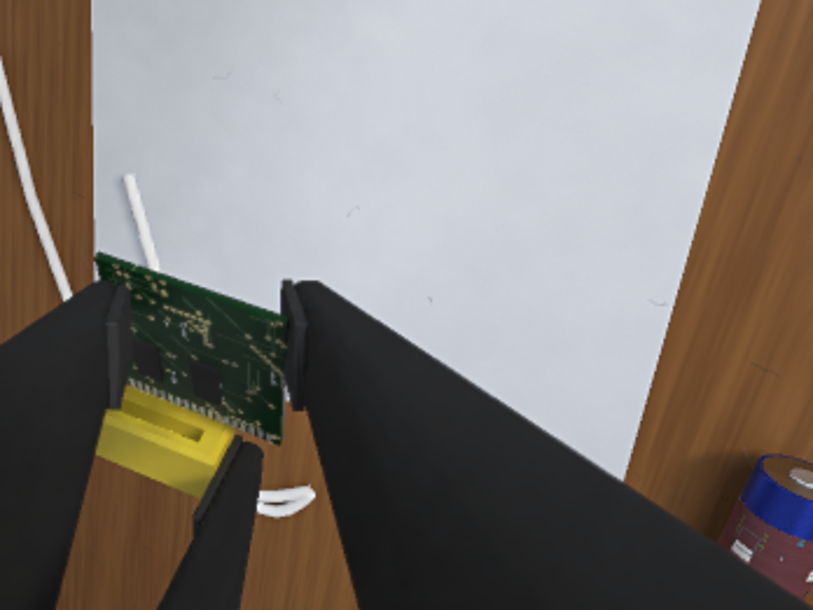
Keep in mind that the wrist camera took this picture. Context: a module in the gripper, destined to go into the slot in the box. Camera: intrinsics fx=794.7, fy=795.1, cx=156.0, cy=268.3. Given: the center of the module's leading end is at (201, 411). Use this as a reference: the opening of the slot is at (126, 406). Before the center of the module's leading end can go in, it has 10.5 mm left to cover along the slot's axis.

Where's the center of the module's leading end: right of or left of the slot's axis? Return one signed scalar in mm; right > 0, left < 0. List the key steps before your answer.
Leading end at (201, 411), slot at (126, 406)
Gap along the axis ≈ 10.5 mm
Pushed straight in, it lands at (202, 438)
Its miss has a component of 73.8 px right
Scale that way ≈ 4.12 px/mm
Offset = 73.8 / 4.12 = 17.9 mm
=> 17.9

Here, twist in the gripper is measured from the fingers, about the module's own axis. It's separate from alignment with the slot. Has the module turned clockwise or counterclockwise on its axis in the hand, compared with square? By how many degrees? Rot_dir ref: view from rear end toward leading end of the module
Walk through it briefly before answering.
Across its leading end, its midline runs from (128, 381) to (281, 443)
Square in the fingers, that would run from (118, 412) to (287, 410)
So it's rolled about 25° clockwise
=> clockwise, 25°

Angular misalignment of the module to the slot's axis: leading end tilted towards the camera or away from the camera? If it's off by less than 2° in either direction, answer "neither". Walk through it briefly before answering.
If it were straight, the module would be seen about 37° from end-on
It's seen about 28° from end-on
Its rear end leans 37 - 28 = 9° towards the camera, so its leading end points away from the camera
=> away

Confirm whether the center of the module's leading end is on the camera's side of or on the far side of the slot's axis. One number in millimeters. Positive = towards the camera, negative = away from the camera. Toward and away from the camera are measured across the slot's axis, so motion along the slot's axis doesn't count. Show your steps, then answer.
Leading end at (201, 411), slot at (126, 406)
Gap along the axis ≈ 10.5 mm
Pushed straight in, it lands at (202, 438)
Its miss has a component of 36.5 px towards the camera
Scale that way ≈ 3.39 px/mm
Offset = 36.5 / 3.39 = 10.8 mm
=> 10.8

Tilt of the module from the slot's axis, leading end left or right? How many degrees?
right, 4°

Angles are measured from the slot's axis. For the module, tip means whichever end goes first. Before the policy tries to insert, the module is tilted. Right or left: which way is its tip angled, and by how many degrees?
Right, 4 degrees

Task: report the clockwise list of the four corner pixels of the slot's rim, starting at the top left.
(60, 373), (205, 430), (198, 442), (52, 384)

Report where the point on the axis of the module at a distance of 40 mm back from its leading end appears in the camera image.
(190, 311)

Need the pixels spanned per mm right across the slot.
4.0

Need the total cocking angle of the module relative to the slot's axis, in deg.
10°
